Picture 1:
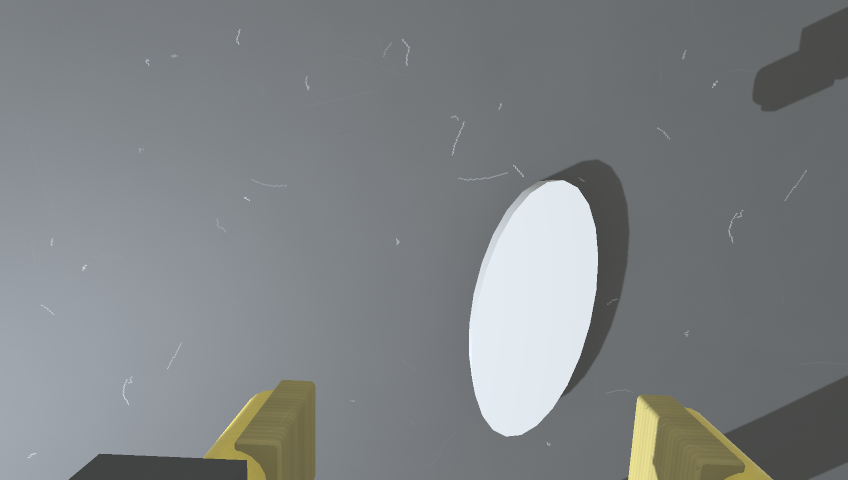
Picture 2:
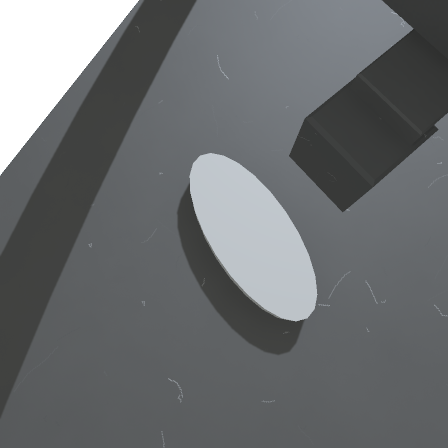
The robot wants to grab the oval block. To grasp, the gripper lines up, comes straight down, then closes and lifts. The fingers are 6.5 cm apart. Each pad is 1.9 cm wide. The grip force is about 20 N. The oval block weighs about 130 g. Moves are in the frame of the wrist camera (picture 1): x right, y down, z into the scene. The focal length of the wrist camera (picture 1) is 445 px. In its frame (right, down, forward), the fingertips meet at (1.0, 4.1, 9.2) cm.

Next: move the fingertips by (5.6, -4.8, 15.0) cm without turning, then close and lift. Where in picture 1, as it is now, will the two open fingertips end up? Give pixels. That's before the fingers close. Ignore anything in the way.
(486, 224) and (606, 228)

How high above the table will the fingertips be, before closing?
1.4 cm

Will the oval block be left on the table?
No.

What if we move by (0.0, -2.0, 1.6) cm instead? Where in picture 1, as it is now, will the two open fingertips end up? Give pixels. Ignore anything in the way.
(331, 322) and (600, 332)

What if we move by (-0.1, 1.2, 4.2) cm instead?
(347, 411) and (563, 420)

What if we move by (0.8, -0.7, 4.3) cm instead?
(375, 345) and (589, 354)

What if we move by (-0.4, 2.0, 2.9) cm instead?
(326, 458) and (565, 468)
